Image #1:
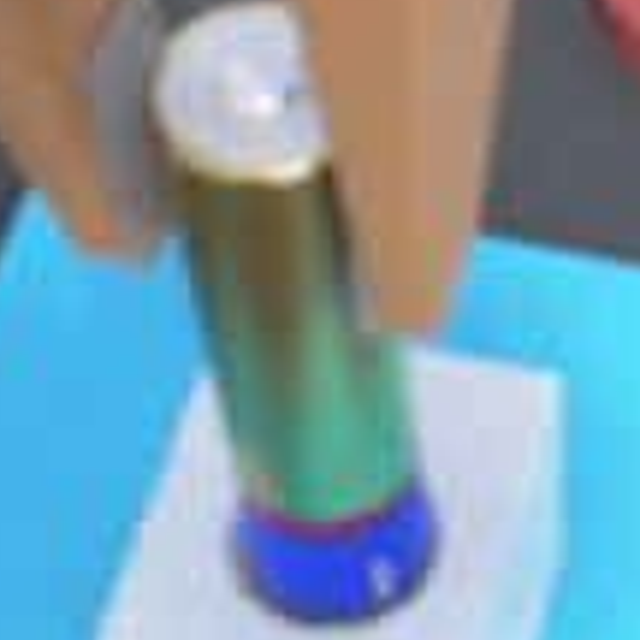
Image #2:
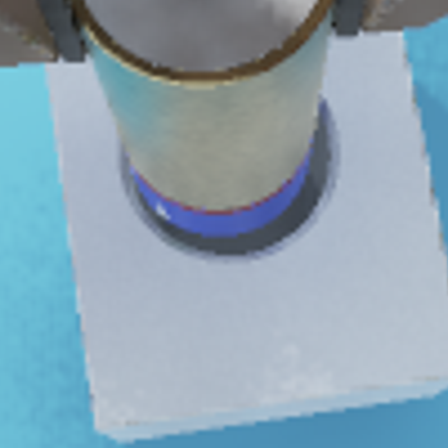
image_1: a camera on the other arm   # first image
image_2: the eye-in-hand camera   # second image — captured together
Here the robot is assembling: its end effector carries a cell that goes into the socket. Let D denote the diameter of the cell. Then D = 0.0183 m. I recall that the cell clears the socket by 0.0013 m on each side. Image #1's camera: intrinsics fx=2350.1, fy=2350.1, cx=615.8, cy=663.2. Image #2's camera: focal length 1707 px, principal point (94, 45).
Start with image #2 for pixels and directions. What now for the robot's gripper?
It's lined up and straight, so guide it straight in.
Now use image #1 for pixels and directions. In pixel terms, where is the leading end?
(339, 532)
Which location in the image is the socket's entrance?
(334, 537)
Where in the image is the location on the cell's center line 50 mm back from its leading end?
(284, 211)
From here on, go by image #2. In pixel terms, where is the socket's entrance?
(228, 152)
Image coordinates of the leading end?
(219, 146)
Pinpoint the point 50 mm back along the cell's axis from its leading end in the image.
(206, 11)
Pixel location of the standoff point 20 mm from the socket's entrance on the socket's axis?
(225, 109)
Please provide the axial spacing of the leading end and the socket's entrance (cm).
0.18 cm
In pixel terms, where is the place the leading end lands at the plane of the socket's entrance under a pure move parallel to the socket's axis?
(219, 150)
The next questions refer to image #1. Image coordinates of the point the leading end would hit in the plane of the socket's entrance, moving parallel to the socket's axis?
(341, 542)
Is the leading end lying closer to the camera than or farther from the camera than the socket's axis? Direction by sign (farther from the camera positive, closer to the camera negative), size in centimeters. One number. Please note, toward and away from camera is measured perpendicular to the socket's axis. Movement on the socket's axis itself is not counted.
-0.07
